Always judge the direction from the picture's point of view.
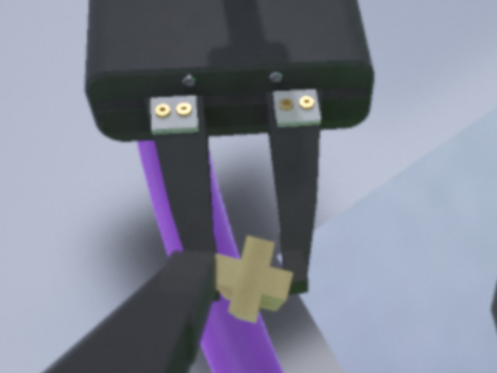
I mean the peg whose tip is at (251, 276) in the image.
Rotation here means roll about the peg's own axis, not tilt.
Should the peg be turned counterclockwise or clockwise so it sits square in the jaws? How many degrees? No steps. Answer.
counterclockwise, 19.1°

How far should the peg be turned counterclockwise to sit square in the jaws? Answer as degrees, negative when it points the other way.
19.1
